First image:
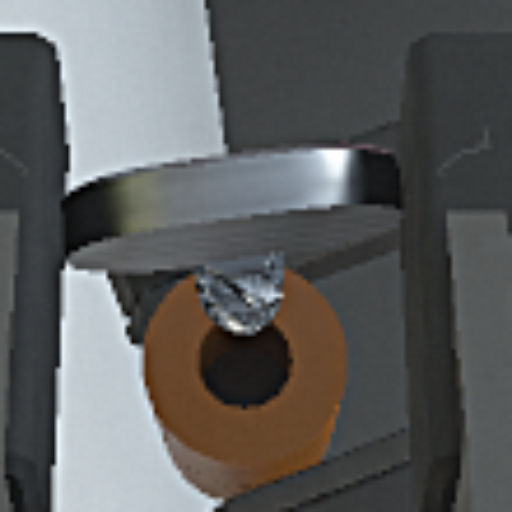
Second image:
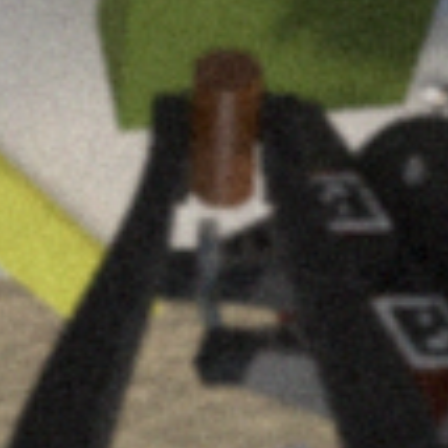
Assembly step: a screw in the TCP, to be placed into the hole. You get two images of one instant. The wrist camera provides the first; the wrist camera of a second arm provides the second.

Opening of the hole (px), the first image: [244, 361]
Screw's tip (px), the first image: [241, 292]
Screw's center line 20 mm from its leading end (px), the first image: [232, 211]
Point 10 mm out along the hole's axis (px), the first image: [243, 328]
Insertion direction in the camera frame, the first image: [0.01, 0.23, 0.97]
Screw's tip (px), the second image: [208, 225]
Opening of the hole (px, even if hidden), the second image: [222, 186]
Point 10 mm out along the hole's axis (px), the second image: [220, 230]
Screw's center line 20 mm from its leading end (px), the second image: [207, 305]
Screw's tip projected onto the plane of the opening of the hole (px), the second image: [210, 189]
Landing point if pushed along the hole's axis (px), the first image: [242, 320]
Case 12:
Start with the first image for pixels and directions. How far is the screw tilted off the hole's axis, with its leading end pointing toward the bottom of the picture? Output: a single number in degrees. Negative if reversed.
-1
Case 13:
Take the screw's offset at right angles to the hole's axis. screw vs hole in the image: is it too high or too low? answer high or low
high
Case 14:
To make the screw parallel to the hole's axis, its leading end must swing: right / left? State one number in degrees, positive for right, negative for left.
-1
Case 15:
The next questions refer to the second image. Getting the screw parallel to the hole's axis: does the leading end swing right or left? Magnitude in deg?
Right, 1°
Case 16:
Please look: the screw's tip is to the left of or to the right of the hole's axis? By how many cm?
Left, 0.19 cm
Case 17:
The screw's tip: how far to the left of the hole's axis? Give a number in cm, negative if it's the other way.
0.19
